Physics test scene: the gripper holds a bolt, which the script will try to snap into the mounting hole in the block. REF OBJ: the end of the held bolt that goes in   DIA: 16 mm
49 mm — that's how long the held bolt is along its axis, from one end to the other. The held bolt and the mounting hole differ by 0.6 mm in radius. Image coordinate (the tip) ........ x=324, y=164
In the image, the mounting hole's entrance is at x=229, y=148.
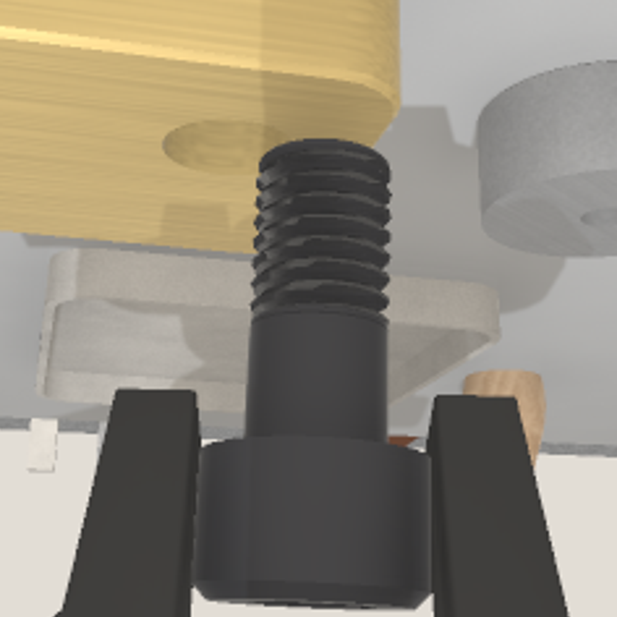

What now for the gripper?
Shift the bolt 11.6 mm to the left and 9.9 mm away from the viewer. Then guide it straight in.

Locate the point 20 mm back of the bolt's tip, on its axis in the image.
x=318, y=328

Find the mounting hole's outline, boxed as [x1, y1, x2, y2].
[162, 119, 296, 175]

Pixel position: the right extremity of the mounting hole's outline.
x=297, y=150

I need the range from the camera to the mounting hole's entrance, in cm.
14.6 cm

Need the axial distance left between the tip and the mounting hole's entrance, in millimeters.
6.1
